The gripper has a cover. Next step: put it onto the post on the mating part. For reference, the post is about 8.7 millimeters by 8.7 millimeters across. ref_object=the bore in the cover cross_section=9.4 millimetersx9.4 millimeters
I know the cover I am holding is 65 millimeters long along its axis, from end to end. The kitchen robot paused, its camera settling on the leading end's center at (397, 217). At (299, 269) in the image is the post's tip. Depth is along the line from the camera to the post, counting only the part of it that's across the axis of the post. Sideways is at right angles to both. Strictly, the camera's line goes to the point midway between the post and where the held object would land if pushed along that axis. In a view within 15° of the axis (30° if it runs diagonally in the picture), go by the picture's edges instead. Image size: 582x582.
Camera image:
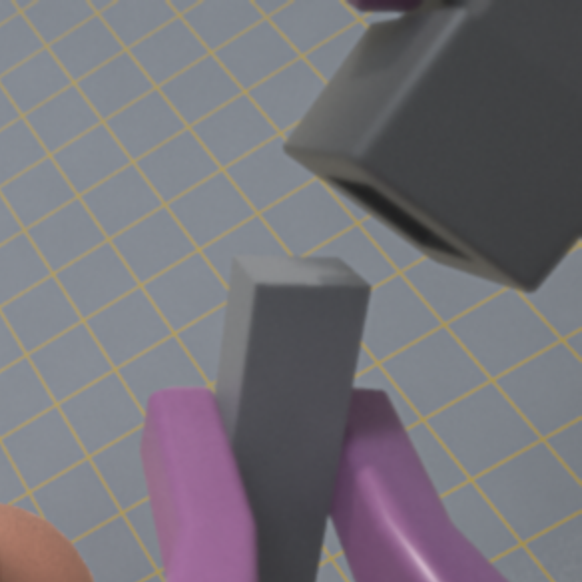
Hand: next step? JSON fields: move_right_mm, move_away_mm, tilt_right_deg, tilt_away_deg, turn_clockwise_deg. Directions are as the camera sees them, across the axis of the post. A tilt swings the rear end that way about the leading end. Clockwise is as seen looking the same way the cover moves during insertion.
{"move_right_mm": -6.2, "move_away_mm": 6.3, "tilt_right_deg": -28, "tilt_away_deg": -18, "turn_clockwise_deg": 0}
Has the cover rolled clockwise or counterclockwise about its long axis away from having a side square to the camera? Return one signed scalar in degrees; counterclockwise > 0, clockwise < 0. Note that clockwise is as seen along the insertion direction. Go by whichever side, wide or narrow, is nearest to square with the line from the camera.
+21.2
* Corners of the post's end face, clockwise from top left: (233, 255), (338, 257), (371, 286), (255, 283)
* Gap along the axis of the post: 6 mm
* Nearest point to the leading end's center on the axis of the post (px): (311, 193)
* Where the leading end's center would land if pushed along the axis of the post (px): (381, 299)
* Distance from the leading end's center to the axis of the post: 9 mm
